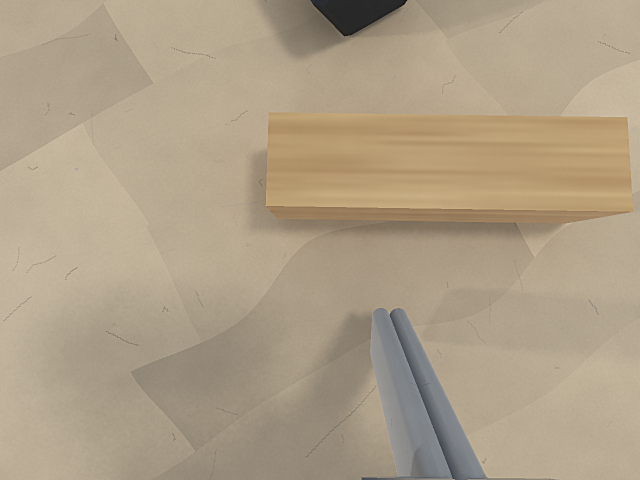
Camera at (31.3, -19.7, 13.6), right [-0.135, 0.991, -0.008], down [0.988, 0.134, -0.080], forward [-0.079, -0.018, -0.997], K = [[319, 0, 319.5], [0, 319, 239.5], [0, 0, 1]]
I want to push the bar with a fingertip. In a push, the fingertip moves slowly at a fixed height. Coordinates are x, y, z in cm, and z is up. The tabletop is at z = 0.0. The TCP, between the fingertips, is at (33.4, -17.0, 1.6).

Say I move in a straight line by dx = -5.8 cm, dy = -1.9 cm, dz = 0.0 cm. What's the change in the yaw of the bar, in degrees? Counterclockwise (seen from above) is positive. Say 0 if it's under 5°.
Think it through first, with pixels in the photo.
The push goes from (387, 331) to (356, 171).
In the photo, it goes mostly up.
The center of mass is at (432, 173).
The push's line passes left of the center of mass.
Pushing up, left of the center of mass, turns it clockwise.
Answer: -22

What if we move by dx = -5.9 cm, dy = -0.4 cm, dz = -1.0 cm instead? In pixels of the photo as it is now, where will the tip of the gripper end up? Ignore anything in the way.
(389, 181)

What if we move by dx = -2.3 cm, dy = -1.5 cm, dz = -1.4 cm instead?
(351, 265)

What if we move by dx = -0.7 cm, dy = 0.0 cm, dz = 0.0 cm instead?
(389, 313)

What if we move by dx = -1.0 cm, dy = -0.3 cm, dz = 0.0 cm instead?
(382, 304)

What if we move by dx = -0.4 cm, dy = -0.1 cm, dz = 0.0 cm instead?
(385, 319)
